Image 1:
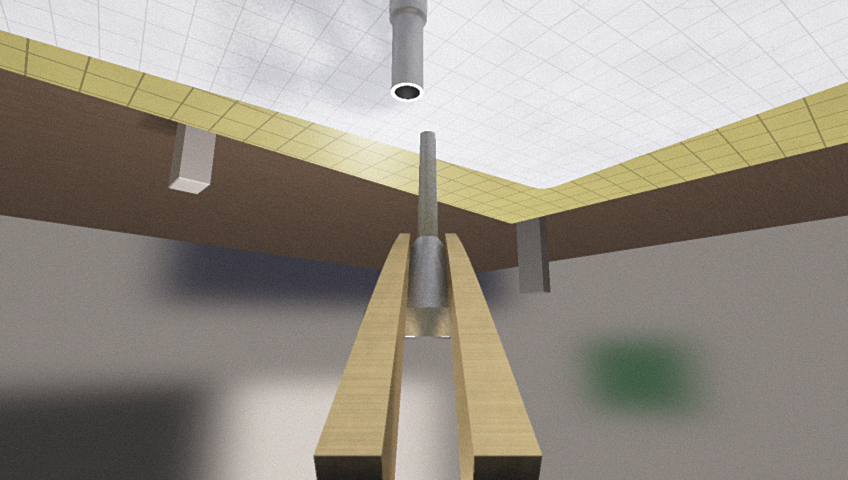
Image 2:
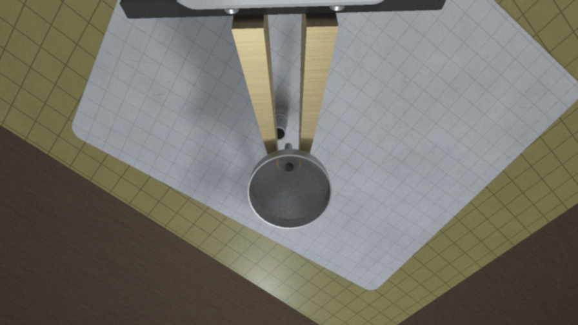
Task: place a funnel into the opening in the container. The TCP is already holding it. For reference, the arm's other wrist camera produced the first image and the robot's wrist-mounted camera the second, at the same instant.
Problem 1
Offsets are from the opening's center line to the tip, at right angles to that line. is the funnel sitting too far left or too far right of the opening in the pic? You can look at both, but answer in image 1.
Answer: too far right
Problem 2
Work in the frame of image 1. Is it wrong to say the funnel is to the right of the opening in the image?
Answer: No
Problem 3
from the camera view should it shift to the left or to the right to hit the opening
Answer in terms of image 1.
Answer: to the left
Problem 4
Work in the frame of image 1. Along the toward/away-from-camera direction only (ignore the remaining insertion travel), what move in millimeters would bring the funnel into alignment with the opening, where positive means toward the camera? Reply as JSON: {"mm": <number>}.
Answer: {"mm": 7.3}
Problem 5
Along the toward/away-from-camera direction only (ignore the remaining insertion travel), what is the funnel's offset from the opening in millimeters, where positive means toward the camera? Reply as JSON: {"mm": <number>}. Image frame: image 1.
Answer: {"mm": -7.3}
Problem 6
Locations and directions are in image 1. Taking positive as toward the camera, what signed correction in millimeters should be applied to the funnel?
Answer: +7.3 mm
